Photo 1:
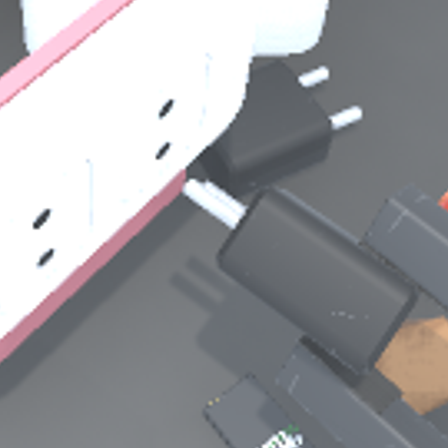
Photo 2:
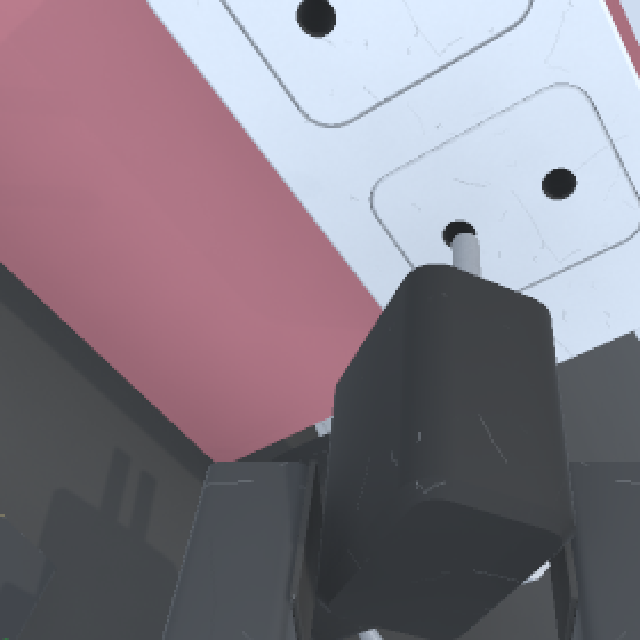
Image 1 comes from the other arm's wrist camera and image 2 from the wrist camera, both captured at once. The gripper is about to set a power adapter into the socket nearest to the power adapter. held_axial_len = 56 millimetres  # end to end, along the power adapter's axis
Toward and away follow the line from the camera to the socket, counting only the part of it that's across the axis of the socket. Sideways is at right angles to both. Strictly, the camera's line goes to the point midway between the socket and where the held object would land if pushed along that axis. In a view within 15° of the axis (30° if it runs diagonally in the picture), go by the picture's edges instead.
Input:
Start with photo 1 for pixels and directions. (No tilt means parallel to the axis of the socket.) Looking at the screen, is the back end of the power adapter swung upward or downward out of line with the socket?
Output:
upward
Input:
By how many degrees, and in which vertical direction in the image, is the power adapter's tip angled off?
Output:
3° down
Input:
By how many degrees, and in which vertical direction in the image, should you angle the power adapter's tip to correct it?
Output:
3° up
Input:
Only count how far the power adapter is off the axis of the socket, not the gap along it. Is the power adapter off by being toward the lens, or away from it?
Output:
Away from the lens, 12.5 mm.
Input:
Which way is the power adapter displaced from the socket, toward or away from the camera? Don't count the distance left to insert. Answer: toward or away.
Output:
away
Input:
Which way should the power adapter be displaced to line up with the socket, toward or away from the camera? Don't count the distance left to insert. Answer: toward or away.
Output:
toward
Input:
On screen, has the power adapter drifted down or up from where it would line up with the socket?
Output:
Down
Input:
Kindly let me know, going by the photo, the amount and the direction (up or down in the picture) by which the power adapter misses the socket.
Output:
Down, 6.3 mm
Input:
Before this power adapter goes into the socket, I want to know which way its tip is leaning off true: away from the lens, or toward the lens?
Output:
Toward the lens
